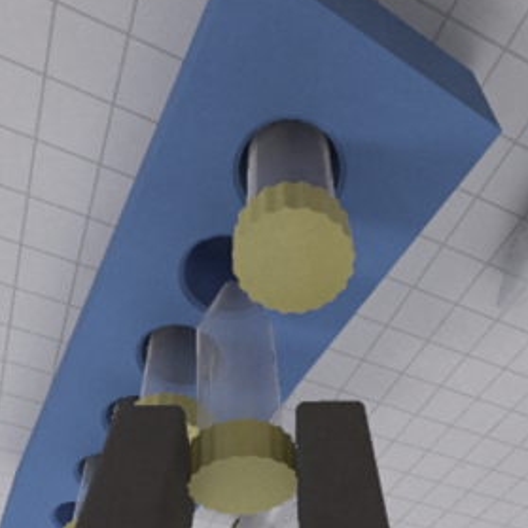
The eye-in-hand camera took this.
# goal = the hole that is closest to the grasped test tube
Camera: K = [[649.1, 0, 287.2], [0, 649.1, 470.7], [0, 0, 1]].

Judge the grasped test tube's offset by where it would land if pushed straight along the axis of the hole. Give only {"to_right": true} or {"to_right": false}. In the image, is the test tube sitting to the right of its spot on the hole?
{"to_right": true}

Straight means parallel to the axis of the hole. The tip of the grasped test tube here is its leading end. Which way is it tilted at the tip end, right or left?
left

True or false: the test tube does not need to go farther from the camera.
True

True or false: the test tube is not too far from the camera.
False

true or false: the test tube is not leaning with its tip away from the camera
true

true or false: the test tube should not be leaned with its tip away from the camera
false

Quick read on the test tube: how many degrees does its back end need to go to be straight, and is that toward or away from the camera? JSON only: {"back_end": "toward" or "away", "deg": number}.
{"back_end": "toward", "deg": 5}
